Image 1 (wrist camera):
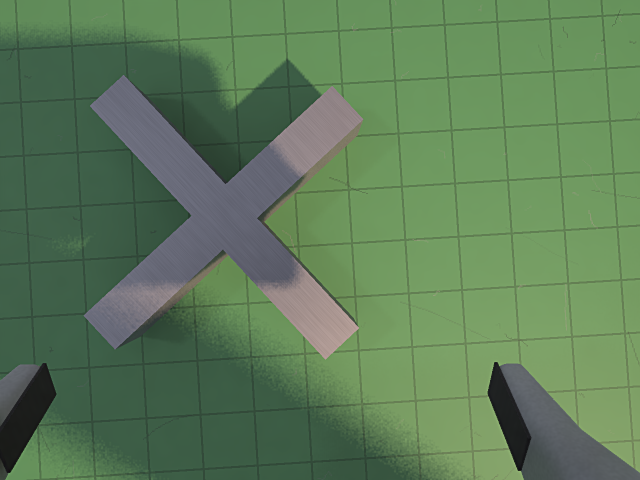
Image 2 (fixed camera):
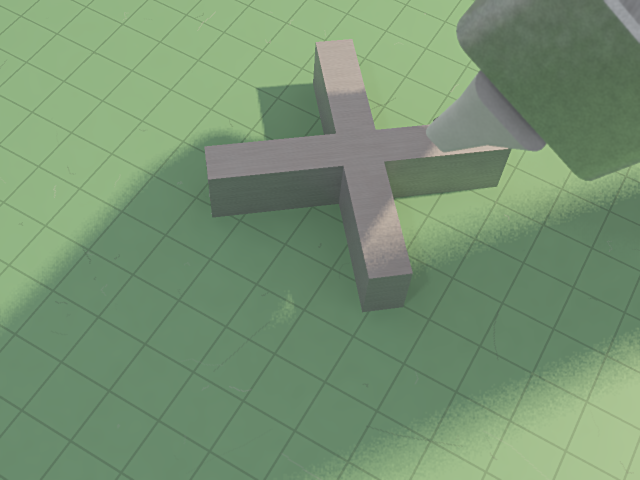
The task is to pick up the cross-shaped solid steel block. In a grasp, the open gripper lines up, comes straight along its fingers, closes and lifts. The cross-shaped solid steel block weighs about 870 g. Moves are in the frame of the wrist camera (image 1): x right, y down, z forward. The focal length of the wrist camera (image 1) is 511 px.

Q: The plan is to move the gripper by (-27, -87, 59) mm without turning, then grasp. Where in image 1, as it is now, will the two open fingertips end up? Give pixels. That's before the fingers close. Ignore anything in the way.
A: (62, 84) and (356, 85)

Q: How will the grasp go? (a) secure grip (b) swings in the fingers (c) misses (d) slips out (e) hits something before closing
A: c
